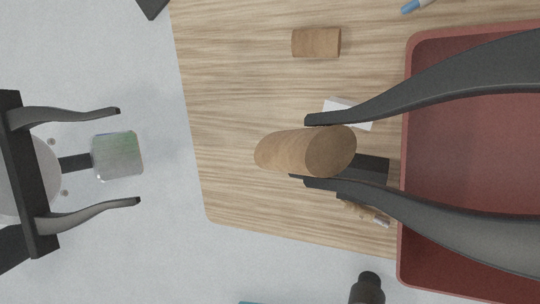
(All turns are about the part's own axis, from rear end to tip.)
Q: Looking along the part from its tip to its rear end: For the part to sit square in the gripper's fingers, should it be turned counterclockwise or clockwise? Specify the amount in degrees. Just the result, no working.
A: counterclockwise, 27°
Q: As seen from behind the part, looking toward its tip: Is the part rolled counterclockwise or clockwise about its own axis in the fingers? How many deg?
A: counterclockwise, 27°
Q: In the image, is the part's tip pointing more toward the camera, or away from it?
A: away
